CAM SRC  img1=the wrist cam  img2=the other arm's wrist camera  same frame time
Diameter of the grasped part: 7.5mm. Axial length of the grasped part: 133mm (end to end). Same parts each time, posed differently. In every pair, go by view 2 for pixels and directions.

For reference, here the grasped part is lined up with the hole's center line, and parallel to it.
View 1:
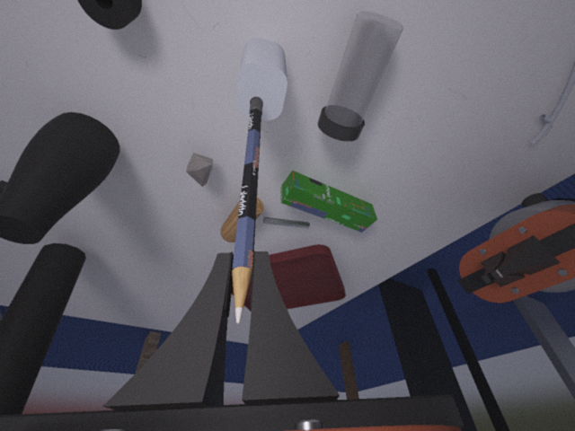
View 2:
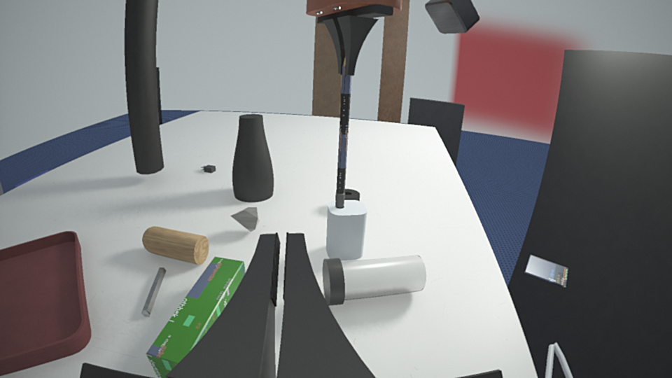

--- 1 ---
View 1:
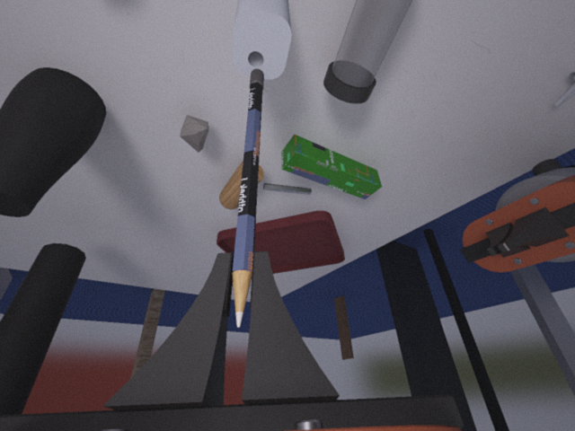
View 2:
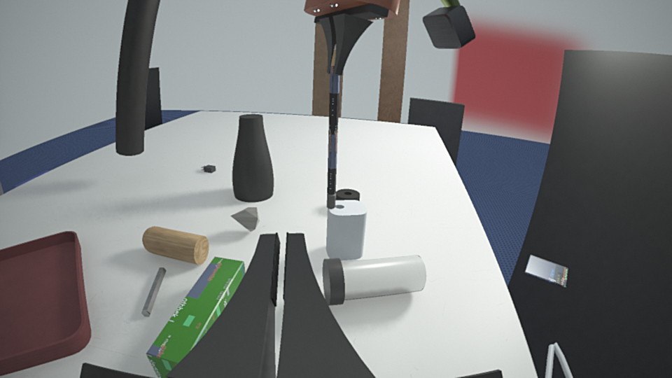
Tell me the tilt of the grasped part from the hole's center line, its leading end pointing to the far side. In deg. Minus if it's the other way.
-1

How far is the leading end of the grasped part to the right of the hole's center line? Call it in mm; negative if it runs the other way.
-7

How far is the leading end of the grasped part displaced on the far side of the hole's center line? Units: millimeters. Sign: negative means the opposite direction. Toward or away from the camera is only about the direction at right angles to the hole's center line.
-3

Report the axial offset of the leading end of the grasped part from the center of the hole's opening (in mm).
0

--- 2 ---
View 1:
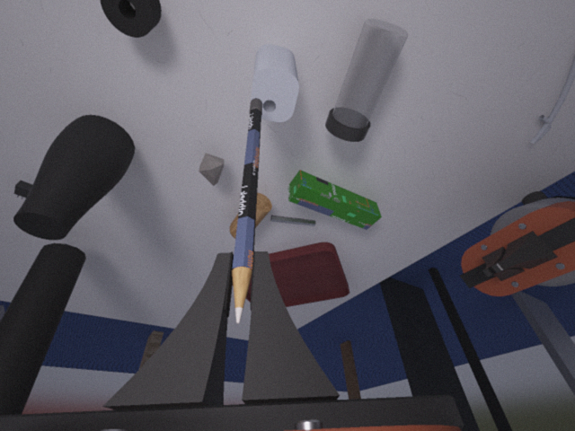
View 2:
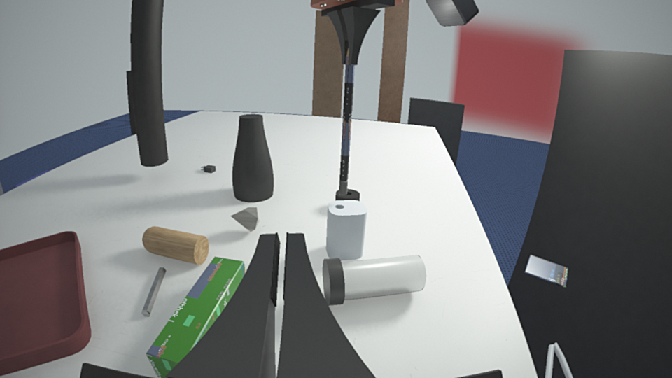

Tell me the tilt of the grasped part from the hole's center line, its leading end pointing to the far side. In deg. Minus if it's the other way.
0

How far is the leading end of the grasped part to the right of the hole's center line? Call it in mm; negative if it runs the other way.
+2

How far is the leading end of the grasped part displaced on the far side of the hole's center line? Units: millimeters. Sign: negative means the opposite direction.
+9

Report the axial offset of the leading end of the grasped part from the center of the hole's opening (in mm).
8

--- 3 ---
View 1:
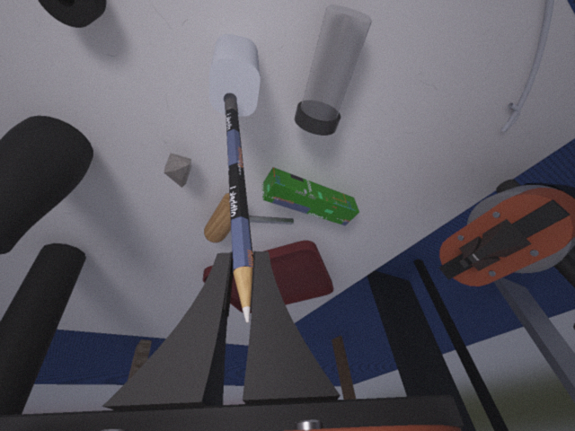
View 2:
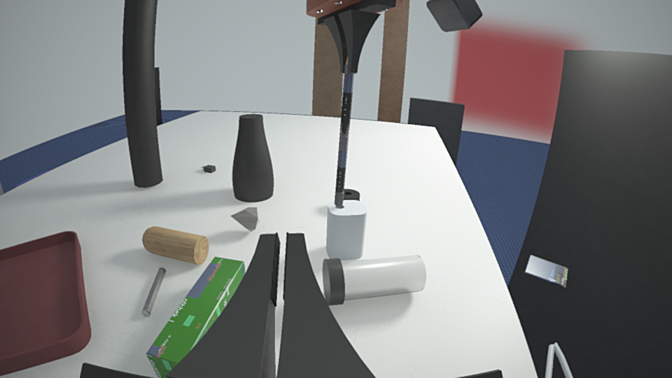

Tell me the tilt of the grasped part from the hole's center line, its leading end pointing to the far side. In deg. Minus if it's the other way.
+4

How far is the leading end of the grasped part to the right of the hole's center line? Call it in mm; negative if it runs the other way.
-1

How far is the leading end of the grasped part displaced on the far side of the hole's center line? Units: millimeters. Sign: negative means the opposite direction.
-1

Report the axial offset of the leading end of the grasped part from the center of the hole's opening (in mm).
2
